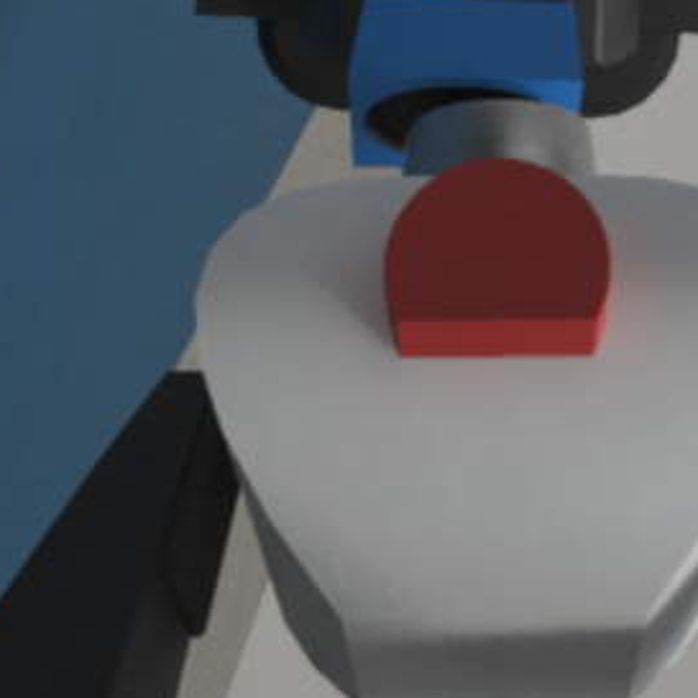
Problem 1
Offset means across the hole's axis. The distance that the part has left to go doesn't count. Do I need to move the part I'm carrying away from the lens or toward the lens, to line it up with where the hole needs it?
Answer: I need to move it away from the lens.
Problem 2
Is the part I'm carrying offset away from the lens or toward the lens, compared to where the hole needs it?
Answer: It's offset toward the lens.
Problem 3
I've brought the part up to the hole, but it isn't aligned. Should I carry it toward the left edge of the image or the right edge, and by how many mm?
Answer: The left edge, 5 mm
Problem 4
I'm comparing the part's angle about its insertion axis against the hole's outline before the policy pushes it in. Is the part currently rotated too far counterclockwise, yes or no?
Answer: Yes.
